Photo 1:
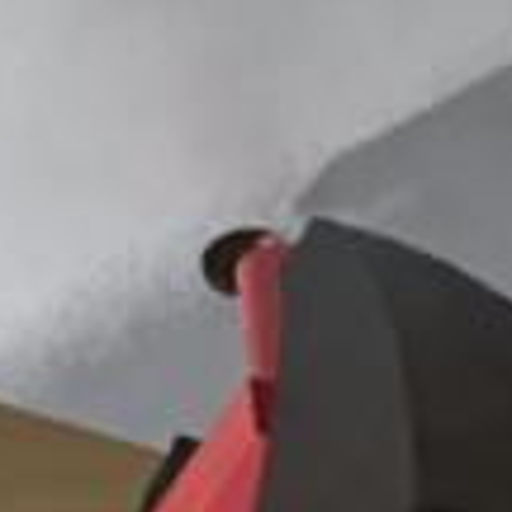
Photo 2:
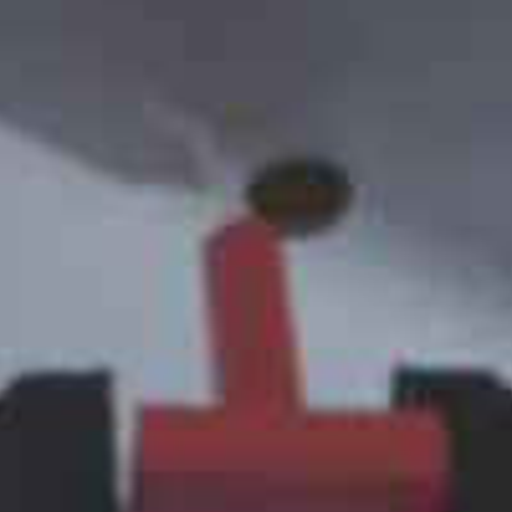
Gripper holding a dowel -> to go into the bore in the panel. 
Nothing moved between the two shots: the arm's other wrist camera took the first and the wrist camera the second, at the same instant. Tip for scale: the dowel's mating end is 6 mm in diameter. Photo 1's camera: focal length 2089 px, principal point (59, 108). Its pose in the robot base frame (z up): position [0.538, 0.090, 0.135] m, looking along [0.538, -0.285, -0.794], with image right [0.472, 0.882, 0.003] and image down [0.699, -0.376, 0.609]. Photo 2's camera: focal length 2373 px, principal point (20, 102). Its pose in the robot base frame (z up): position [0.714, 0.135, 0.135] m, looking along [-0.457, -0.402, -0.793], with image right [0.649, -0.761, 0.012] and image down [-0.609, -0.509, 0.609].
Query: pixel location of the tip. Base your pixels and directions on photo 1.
(270, 241)
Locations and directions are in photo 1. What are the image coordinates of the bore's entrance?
(247, 263)
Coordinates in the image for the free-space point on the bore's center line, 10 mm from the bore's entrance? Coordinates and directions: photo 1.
(257, 348)
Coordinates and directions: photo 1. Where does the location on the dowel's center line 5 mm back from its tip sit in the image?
(276, 283)
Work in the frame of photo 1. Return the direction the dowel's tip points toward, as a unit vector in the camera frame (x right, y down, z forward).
[-0.01, -0.60, 0.80]
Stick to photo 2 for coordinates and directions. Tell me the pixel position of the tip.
(237, 219)
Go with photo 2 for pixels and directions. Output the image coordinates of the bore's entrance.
(297, 198)
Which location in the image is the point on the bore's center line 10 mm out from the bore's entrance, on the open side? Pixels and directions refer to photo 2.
(313, 294)
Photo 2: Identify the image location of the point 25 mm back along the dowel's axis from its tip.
(268, 483)
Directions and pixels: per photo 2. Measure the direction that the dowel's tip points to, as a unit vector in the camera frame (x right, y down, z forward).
[0.00, -0.61, 0.79]
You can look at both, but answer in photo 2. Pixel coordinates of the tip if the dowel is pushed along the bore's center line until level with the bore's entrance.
(235, 200)
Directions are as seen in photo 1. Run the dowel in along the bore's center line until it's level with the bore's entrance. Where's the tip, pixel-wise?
(268, 225)
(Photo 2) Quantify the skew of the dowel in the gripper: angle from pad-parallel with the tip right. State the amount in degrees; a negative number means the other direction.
0
